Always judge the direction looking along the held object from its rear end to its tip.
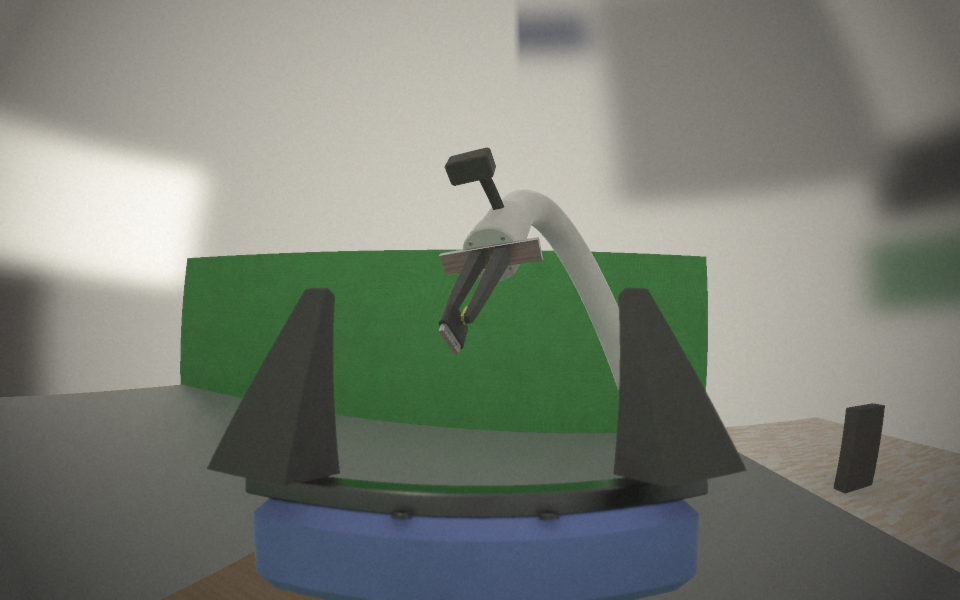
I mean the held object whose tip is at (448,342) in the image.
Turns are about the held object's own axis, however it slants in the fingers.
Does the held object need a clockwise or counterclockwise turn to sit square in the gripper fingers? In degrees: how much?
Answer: 14 deg counterclockwise
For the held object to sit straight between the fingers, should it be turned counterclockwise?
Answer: Yes
